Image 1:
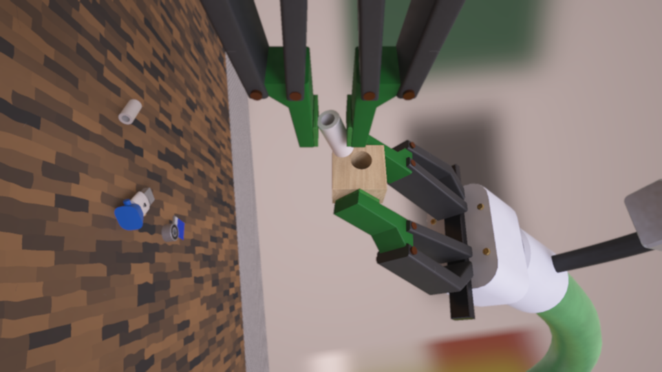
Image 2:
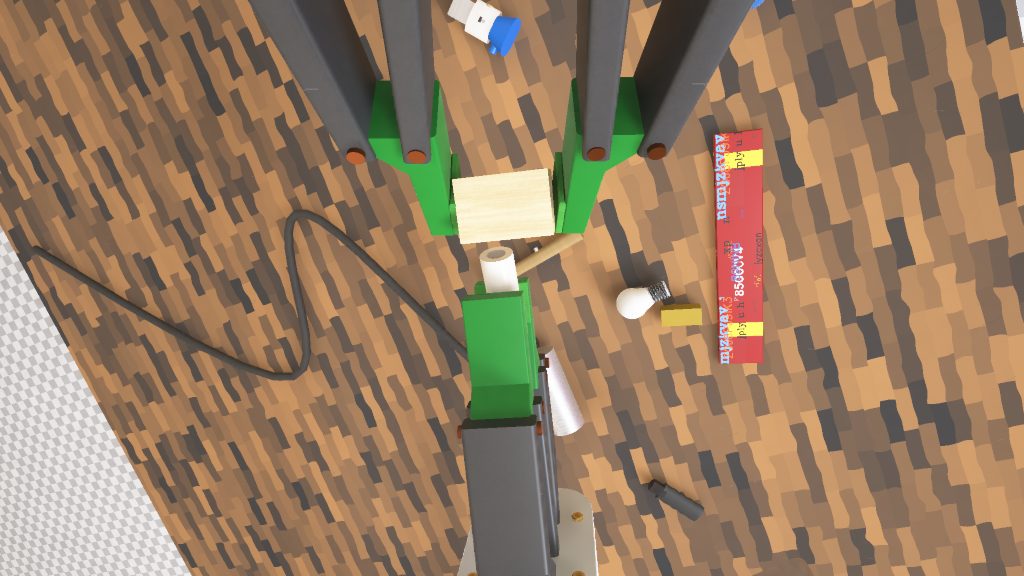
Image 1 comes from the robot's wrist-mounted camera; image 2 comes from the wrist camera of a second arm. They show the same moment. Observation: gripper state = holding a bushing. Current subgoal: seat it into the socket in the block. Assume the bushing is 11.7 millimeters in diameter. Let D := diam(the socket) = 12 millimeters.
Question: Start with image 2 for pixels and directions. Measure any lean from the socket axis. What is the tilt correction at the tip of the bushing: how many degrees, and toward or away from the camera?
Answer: 17° away from the camera
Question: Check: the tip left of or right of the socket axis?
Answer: left
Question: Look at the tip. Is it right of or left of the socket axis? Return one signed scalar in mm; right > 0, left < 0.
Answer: -1.7
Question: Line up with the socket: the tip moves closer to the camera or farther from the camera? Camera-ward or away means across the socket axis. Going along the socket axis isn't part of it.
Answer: closer
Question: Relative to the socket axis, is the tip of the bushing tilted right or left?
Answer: left
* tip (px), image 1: (343,148)
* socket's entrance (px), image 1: (361,160)
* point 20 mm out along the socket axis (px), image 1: (364,139)
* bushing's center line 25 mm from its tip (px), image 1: (328,121)
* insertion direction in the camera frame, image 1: [0.00, 0.45, 0.90]
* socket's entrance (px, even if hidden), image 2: (498,235)
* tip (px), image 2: (496,254)
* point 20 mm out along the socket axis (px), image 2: (506,296)
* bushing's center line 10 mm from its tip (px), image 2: (500,279)
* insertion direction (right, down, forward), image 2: [-0.11, -0.97, -0.21]
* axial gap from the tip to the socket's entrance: 7.3 mm
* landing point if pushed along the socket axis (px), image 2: (493,233)
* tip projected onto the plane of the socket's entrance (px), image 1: (342,155)
